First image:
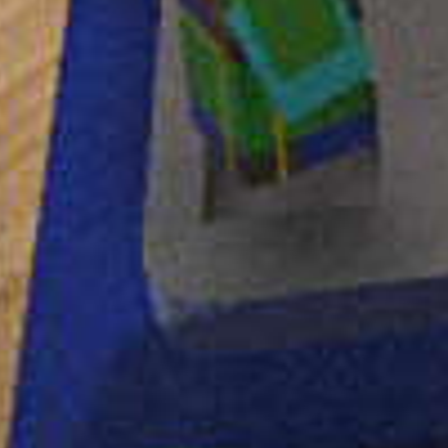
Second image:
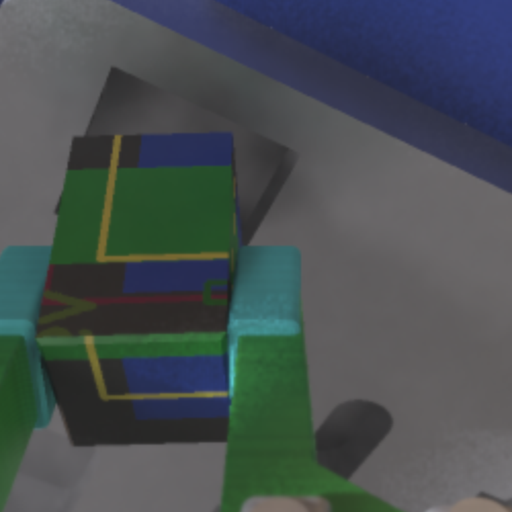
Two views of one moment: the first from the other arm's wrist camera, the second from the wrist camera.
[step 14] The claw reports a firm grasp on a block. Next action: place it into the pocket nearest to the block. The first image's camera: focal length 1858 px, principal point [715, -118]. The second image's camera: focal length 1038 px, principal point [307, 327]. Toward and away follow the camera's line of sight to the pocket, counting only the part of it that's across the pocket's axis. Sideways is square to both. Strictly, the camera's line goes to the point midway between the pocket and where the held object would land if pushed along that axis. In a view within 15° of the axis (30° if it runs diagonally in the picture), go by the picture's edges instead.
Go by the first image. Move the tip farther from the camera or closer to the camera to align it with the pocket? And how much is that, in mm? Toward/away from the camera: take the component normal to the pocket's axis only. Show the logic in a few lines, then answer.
The first image: tip at [281, 137], pocket at [292, 148]
The second image: tip at [162, 190], pocket at [172, 184]
Let g be the gap along the axis, d the offset away from the first image's camera, and s the offset to the right in the first image
s ≈ -1.3 mm
In the first image it looks 1.8 mm out along the axis: 0.71 g + 0.71 d = 1.8
In the second image it looks -1.0 mm across the axis (right is positive): 1.0 d + 0.01 s = -1.0
Solving: g = 3.5 mm, d = -1.0 mm
Final answer: 1.0 mm farther
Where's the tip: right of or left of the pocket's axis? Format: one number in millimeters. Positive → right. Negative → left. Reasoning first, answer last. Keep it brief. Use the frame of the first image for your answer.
Tip at [281, 137], pocket at [292, 148]
Gap along the axis ≈ 3.6 mm
Pushed straight in, it lands at [284, 154]
Its miss has a component of 9.1 px left
Scale that way ≈ 6.92 px/mm
Offset = 9.1 / 6.92 = 1.3 mm
Final answer: -1.3
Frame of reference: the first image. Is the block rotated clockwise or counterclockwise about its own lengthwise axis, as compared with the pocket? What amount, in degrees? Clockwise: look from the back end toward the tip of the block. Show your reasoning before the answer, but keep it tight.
Across its tip, its midline runs from [223, 159] to [337, 117]
Matched to the pocket, that would run from [217, 143] to [344, 132]
So it's rolled about 26° counterclockwise
Final answer: 26° counterclockwise
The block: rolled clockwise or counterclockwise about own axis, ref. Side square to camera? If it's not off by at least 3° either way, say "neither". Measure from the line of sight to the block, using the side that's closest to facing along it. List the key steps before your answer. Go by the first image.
Across its tip, its midline runs from [223, 159] to [337, 117]
Square to the camera, that would run from [217, 145] to [343, 130]
So it's rolled about 22° counterclockwise
Final answer: Counterclockwise
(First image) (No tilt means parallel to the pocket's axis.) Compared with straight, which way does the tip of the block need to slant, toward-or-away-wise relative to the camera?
Away from the camera
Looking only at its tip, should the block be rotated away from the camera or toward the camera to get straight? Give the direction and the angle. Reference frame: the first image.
Away from the camera, 9°
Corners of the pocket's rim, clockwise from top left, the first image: [207, 98], [376, 79], [383, 201], [201, 223]
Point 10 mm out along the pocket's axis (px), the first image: [284, 100]
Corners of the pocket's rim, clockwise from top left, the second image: [112, 65], [301, 154], [224, 285], [53, 213]
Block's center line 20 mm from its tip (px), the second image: [151, 306]
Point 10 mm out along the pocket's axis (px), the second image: [157, 231]
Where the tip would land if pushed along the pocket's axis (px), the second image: [168, 174]
